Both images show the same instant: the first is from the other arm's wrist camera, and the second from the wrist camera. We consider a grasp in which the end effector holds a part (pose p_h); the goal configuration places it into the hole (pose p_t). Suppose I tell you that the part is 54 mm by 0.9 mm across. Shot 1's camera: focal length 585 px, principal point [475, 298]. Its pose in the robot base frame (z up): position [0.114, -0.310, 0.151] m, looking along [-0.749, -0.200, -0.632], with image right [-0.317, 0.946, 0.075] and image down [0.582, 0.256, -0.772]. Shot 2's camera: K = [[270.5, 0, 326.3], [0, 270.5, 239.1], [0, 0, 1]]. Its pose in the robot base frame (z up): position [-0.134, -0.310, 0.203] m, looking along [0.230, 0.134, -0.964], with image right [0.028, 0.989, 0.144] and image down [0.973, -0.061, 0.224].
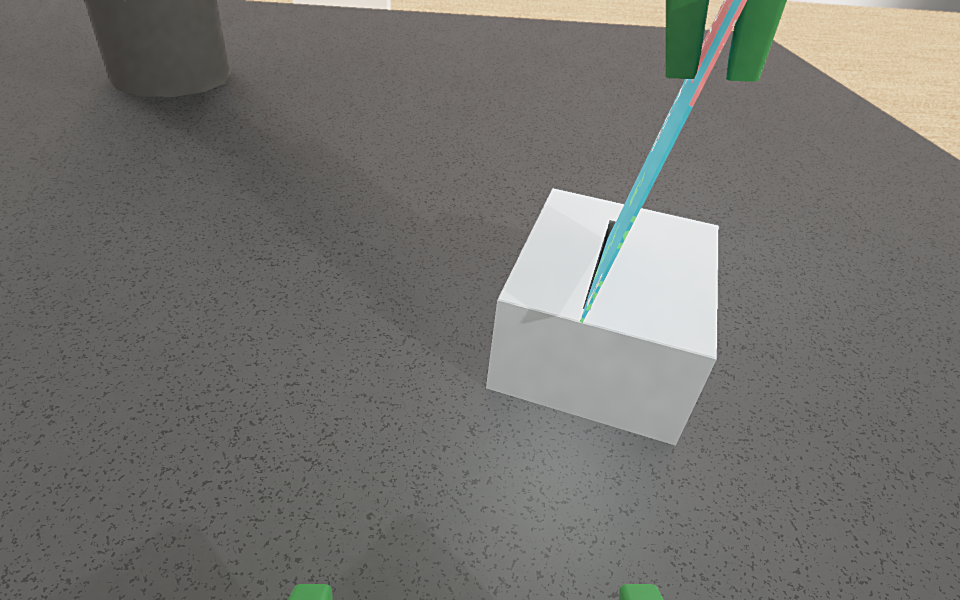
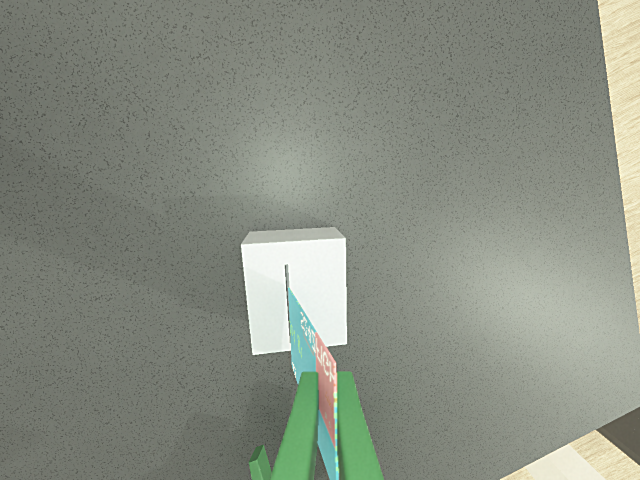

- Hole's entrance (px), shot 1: [600, 260]
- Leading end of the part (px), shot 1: [596, 275]
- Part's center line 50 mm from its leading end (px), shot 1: [670, 126]
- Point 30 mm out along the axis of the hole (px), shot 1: [621, 179]
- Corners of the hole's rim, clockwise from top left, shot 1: [609, 219], [615, 221], [590, 310], [582, 308]
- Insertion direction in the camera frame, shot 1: [-0.08, 0.77, 0.63]
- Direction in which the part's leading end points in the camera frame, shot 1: [-0.26, 0.76, 0.60]
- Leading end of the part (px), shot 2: [290, 327]
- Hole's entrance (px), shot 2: [288, 304]
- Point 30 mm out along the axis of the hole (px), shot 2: [289, 330]
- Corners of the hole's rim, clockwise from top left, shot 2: [284, 264], [288, 264], [293, 342], [289, 342]
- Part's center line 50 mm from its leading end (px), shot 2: [310, 373]
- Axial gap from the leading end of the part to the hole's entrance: 3.4 mm
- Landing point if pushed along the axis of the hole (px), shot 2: [290, 324]
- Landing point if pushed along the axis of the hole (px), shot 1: [594, 284]
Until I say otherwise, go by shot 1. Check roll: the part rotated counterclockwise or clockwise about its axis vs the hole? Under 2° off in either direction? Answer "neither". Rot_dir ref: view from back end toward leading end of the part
neither
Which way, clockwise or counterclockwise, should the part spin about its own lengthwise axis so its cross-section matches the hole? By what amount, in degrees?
Counterclockwise, 1.3°
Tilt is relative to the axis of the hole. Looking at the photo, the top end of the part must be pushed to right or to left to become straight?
left
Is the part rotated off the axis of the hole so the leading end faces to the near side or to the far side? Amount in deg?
Near side, 4.4°
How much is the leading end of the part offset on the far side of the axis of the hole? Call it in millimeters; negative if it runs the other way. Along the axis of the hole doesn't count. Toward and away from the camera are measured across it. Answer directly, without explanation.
-14.2
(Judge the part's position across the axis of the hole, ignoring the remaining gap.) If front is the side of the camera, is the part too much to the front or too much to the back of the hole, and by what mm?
Too much to the front, 14.2 mm.
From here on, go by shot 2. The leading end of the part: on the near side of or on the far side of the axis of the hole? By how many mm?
Far side, 14.1 mm
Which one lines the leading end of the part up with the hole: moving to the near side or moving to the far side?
Near side
